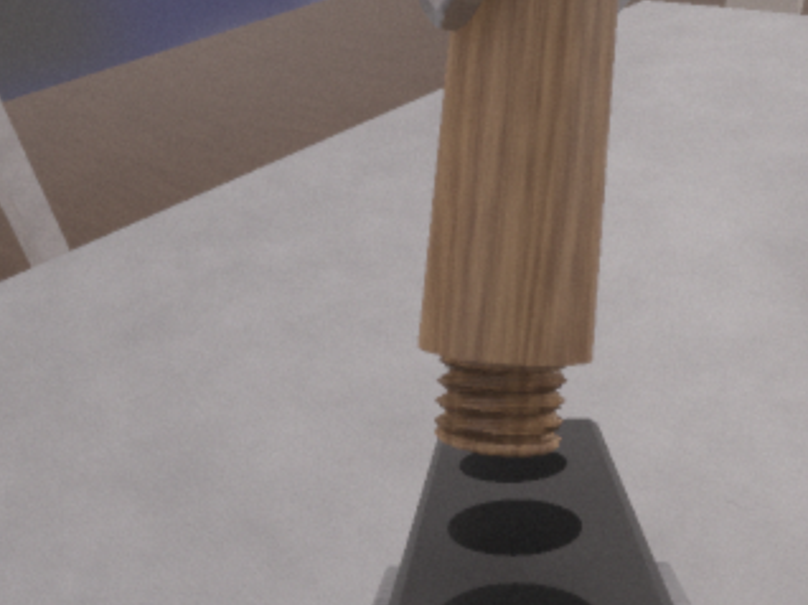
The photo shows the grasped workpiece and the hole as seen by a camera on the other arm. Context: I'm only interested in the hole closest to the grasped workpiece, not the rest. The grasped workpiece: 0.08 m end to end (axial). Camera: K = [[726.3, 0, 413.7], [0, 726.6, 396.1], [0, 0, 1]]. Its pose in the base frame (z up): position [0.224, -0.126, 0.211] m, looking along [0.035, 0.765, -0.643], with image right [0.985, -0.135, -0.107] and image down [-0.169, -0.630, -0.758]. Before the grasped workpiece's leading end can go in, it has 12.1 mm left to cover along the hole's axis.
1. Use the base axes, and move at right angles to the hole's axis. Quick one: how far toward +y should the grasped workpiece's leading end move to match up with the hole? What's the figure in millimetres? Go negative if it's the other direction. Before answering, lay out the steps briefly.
Move to the right ≈ 1.7 mm, along [0.98, -0.19, 0.01]
Move further from the camera ≈ 1.5 mm, along [0.18, 0.88, -0.44]
y: 1.7 × -0.19 + 1.5 × 0.88 = 1.0 mm
So: 1.0
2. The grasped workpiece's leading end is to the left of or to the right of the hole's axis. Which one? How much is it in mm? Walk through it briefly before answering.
Leading end at (496, 440), hole at (513, 525)
Gap along the axis ≈ 12.1 mm
Pushed straight in, it lands at (500, 530)
Its miss has a component of 13.1 px to the left
Scale that way ≈ 7.81 px/mm
Offset = 13.1 / 7.81 = 1.7 mm
So: left, 1.7 mm
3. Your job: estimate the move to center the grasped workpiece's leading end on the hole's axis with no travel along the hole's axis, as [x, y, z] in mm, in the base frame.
[1.9, 1.0, -0.6]
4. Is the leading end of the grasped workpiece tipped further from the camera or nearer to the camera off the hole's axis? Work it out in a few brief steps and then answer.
If it were straight, the grasped workpiece would be seen about 72° from end-on
It's seen about 76° from end-on
Its back end leans 76 - 72 = 4° further from the camera, so its leading end points nearer to the camera
So: nearer
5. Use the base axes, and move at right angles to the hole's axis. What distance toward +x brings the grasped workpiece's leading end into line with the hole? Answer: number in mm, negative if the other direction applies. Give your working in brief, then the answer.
Move to the right ≈ 1.7 mm, along [0.98, -0.19, 0.01]
Move further from the camera ≈ 1.5 mm, along [0.18, 0.88, -0.44]
x: 1.7 × 0.98 + 1.5 × 0.18 = 1.9 mm
So: 1.9
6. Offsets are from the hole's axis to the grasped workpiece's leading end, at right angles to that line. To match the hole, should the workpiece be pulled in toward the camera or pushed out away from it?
Pushed out
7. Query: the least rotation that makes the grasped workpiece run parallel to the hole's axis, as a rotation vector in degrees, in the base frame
[3, -8, 3]
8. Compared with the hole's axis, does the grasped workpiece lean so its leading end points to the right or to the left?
left
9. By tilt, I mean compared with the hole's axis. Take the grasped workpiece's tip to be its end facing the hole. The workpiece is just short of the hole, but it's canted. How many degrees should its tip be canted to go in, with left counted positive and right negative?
-8°
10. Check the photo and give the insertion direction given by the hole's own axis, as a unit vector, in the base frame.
[-0.08, -0.43, -0.90]
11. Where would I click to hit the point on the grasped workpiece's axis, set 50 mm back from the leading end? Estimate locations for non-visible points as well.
(534, 4)
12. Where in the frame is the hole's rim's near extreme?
(516, 556)
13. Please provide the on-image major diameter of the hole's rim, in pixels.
135 px
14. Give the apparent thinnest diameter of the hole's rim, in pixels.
56 px
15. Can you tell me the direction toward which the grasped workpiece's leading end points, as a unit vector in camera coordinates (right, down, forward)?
[-0.06, 0.98, 0.18]
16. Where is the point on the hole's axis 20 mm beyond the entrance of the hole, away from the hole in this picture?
(506, 375)
